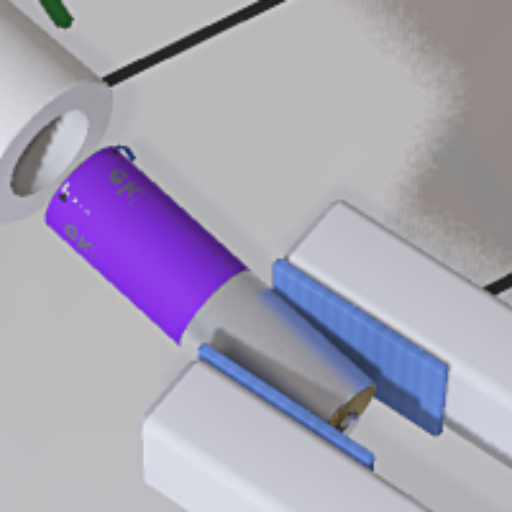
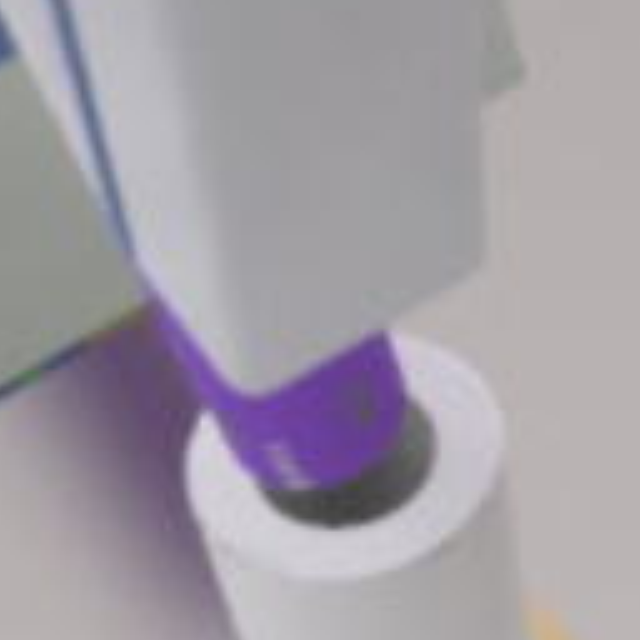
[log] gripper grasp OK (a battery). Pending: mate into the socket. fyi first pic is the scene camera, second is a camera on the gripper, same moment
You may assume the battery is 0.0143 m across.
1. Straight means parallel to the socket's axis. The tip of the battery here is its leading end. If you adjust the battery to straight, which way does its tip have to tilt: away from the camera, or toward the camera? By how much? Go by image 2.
Toward the camera, 4 degrees

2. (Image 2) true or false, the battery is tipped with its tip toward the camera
false

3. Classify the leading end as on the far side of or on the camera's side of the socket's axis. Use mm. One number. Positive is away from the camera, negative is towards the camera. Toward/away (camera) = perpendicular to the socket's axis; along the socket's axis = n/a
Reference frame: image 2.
-1

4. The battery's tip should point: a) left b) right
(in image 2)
a

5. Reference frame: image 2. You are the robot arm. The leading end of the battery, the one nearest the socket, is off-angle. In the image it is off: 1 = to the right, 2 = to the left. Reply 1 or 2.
1
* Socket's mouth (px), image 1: (49,153)
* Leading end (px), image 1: (79,184)
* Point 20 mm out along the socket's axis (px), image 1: (151,241)
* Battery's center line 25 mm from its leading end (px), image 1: (209,302)
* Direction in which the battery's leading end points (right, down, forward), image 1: [-0.72, -0.66, 0.19]
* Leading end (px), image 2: (315,410)
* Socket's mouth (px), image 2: (344,452)
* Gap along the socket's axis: 6 mm
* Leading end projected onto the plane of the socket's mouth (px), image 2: (329,461)
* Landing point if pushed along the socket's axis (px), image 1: (50,159)
